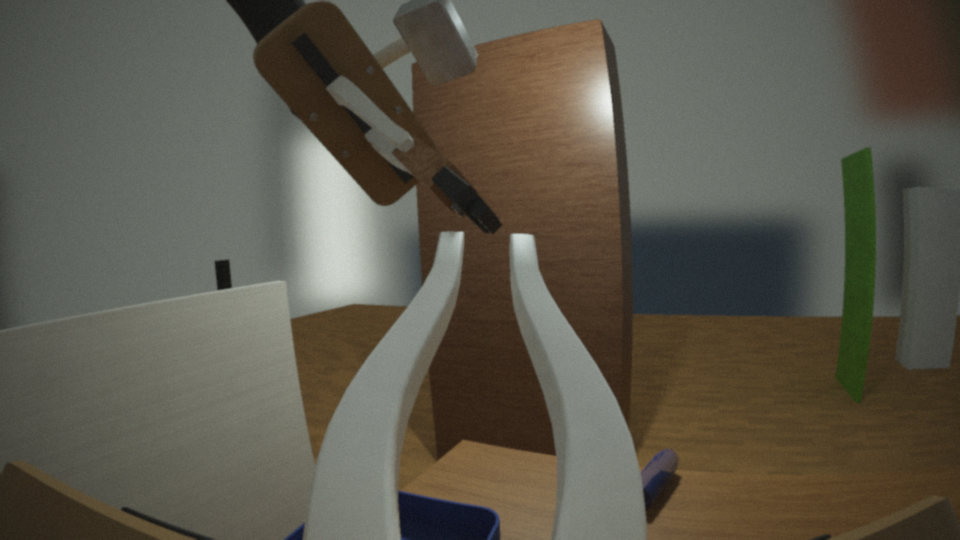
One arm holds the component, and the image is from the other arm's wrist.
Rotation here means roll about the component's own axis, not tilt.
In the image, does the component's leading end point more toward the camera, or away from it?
toward
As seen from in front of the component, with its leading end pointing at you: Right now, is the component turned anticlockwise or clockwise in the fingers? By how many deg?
anticlockwise, 6 deg
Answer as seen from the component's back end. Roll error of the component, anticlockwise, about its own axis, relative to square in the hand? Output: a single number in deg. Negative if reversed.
-6
